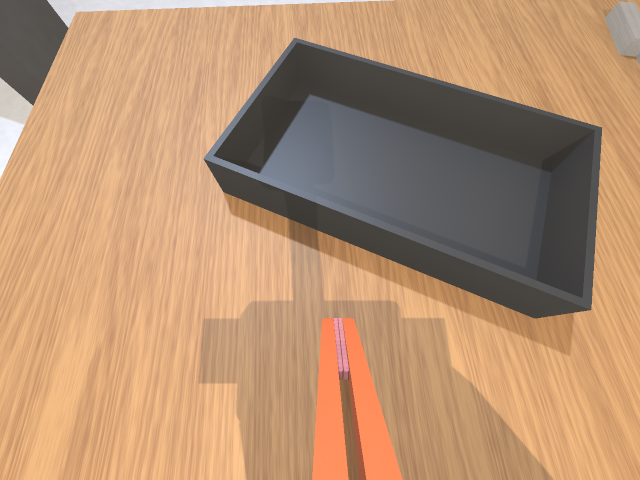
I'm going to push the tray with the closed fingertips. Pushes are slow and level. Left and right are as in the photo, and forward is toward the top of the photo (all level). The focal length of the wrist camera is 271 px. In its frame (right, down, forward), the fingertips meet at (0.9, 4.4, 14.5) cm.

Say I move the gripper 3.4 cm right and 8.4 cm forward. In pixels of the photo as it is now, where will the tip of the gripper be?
(387, 187)

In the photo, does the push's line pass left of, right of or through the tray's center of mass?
Through it

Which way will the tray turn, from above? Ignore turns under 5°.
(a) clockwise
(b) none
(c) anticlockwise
b
